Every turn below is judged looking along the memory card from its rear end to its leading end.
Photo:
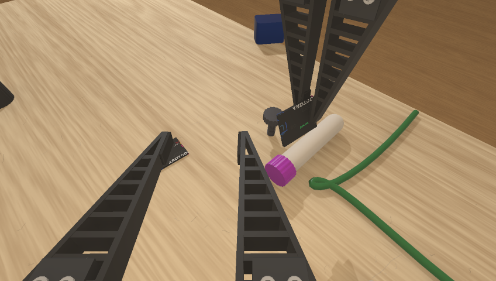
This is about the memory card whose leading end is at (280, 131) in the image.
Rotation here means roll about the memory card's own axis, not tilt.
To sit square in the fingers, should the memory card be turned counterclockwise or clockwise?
Counterclockwise
